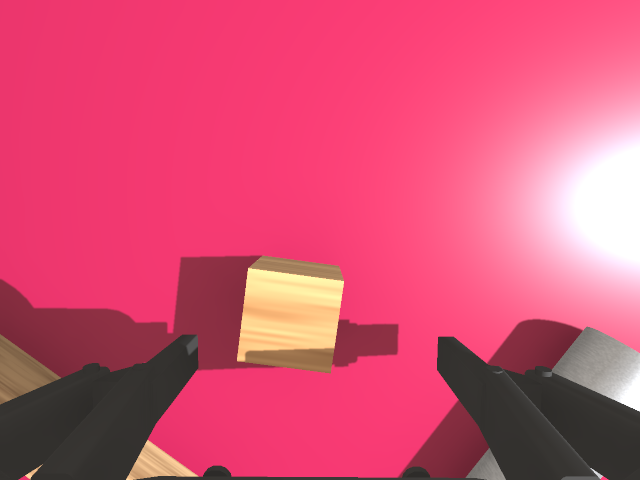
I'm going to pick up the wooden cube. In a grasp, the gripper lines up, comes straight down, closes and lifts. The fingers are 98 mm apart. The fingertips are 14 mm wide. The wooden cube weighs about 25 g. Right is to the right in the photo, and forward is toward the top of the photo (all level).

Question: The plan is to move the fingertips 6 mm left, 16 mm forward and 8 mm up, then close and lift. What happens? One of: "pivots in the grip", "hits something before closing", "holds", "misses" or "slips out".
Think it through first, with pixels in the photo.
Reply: Open fingertips: [173, 319] and [428, 321]
Their height above the table: 27 mm
Way in: clear.
The fingers overlap it by 8 mm from their tips.
Width at the pads: 35 mm
Once gripped, the pads press on it about 5° from head-on.
Weight: about 25 g
Center of mass: [293, 308], 2 mm horizontally from the middle of where it's gripped
The pads can hold that.
Answer: holds

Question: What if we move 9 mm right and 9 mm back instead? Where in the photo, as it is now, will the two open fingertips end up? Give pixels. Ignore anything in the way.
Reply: [221, 373] and [459, 375]

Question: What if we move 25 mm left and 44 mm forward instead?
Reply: [132, 245] and [378, 247]

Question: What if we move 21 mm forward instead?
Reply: [196, 300] and [439, 302]
